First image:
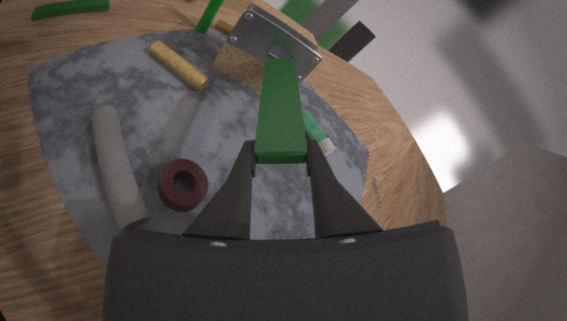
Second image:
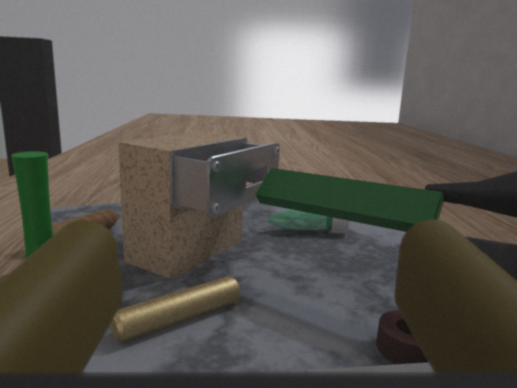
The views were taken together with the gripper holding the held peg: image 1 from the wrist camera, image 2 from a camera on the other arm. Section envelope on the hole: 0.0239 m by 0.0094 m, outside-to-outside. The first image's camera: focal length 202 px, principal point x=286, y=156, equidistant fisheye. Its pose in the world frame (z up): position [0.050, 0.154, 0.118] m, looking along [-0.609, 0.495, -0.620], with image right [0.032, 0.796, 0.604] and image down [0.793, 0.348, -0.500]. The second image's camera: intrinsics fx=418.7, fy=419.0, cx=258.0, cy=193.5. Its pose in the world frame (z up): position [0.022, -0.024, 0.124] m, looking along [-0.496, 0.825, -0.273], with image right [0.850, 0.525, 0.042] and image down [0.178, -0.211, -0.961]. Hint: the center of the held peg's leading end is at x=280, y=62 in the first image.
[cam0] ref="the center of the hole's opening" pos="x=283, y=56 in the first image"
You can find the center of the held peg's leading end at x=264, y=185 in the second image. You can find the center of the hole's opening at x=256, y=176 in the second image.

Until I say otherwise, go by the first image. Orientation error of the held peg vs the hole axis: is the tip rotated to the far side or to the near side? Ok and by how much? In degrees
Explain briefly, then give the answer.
Tip at x=280, y=62
50 mm back along its center line: x=280, y=92
If it were straight, that would be at x=280, y=95
The difference has a component of 2.7 px to the near side
At about 1.26 px/mm, that's 2.7 / 1.26 = 2.1 mm
Its rear end leans asin(2.1 / 50) = 2° that way, so its tip points to the far side
So: 2 deg to the far side
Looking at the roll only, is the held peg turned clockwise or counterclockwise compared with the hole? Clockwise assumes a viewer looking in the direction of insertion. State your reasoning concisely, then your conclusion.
Across its tip, its midline runs from x=267, y=62 to x=292, y=62
Matched to the hole, that would run from x=270, y=55 to x=289, y=68
So it's rolled about 36° counterclockwise
So: counterclockwise
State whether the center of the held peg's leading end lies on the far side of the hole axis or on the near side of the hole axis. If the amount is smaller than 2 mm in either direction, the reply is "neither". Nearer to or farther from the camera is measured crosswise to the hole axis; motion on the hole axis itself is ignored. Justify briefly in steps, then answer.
The first image: tip at x=280, y=62, hole at x=283, y=56
The second image: tip at x=264, y=185, hole at x=256, y=176
Let g be the gap along the axis, d the offset away from the first image's camera, and s the offset to the right in the first image
s ≈ -3.3 mm
In the first image it looks 5.2 mm out along the axis: 0.41 g + 0.91 d + 0.02 s = 5.2
In the second image it looks 5.6 mm out along the axis: 0.86 g + 0.41 d + 0.3 s = 5.6
Solving: g = 6.2 mm, d = 3.0 mm
So: far side
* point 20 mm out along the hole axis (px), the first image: x=284, y=66
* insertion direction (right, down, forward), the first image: [-0.03, -0.79, 0.61]
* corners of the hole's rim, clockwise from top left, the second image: x=246, y=172, x=266, y=166, x=265, y=180, x=246, y=187
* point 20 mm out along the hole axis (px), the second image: x=284, y=181
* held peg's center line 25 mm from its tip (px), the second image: x=298, y=190
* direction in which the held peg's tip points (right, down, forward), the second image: [-0.84, -0.15, 0.53]
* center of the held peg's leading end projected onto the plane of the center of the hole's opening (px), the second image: x=255, y=183
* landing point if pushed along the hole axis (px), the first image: x=280, y=59
